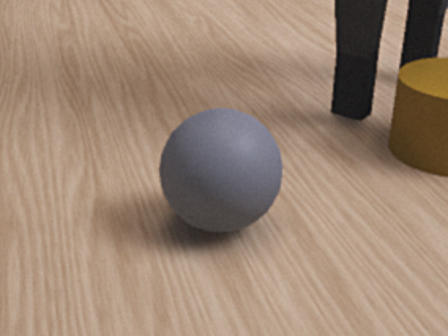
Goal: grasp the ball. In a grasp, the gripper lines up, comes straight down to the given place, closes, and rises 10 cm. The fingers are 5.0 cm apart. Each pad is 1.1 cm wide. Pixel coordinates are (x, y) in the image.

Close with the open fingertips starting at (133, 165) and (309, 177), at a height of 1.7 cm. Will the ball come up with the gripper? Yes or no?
Yes
